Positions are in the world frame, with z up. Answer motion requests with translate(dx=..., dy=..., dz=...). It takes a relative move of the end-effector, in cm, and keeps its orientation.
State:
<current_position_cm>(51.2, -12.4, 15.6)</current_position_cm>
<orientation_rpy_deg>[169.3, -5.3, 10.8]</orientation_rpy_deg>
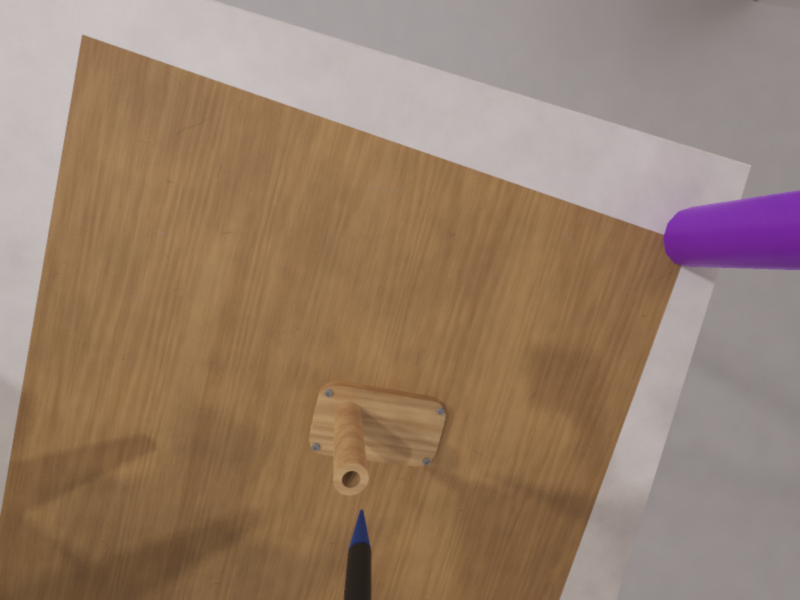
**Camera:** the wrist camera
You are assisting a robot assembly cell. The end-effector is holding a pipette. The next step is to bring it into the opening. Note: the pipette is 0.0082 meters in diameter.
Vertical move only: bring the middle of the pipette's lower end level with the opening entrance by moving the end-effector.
translate(dx=0.0, dy=0.0, dz=-2.0)
